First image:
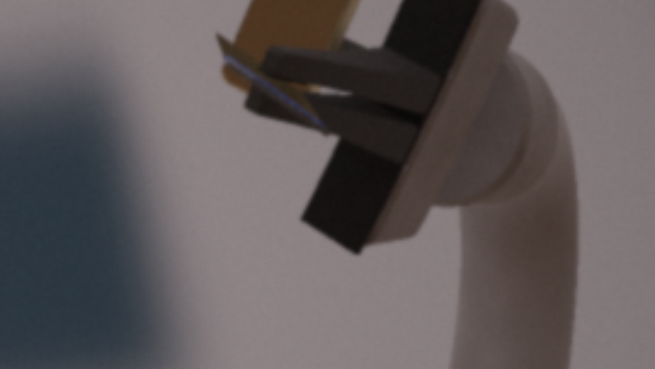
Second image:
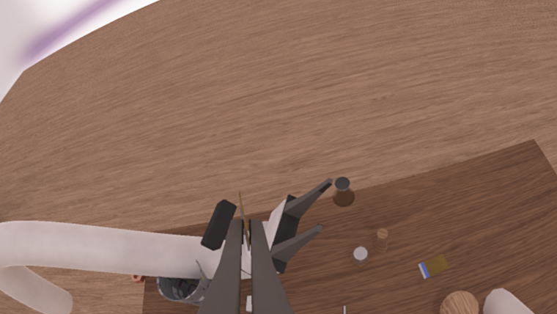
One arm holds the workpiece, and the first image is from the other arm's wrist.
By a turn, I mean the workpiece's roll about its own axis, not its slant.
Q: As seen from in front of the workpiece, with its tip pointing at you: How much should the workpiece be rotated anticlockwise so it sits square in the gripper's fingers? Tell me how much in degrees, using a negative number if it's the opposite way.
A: 11
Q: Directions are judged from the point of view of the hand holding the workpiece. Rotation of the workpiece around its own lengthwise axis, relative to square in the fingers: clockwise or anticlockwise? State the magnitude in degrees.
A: anticlockwise, 11°
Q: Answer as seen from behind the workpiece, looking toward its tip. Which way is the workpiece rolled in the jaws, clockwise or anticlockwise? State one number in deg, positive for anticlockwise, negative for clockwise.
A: 11
